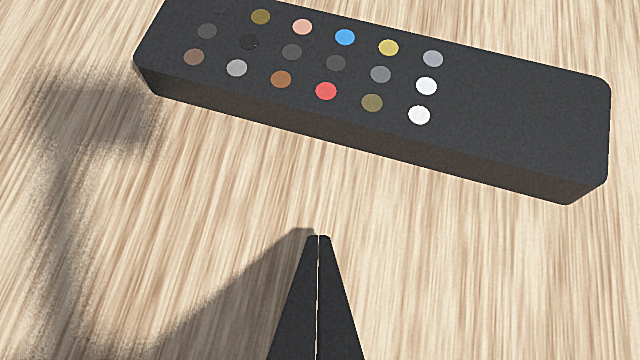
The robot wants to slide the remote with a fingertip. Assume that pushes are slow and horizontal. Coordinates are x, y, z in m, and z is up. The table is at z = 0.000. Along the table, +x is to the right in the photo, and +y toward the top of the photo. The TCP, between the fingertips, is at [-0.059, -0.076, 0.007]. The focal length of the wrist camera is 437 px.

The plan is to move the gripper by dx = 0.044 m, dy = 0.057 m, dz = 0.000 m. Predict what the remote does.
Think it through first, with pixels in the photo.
The push goes from [318, 242] to [438, 91].
In the photo, it goes mostly up.
The center of mass is at [366, 86].
The push's line passes right of the center of mass.
Pushing up, right of the center of mass, turns it counterclockwise.
Answer: It slides, and turns counterclockwise by about 20° (seen from above).
